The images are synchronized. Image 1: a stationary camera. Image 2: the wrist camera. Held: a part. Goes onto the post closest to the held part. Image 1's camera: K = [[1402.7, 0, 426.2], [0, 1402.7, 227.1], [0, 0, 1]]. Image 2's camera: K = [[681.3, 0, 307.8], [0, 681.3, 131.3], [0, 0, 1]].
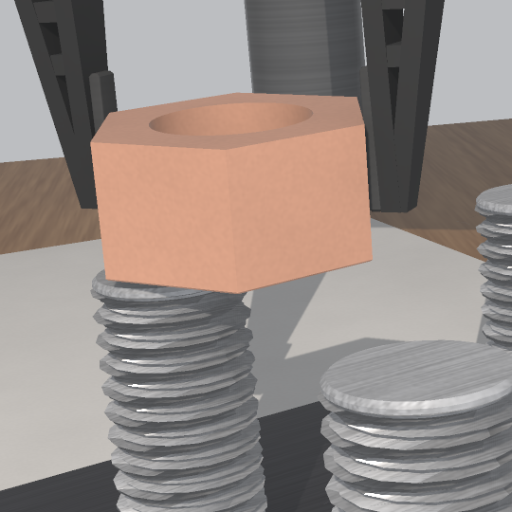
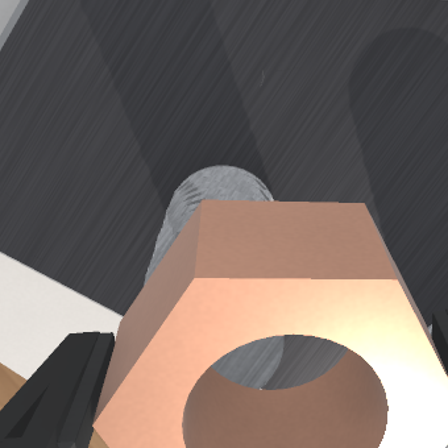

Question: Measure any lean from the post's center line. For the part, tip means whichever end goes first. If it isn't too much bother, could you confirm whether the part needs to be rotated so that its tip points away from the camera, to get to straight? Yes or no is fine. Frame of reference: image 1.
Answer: No
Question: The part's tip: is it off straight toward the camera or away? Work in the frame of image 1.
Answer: Away, by 3°.
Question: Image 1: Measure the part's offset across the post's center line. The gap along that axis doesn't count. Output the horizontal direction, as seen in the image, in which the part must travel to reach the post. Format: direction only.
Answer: left
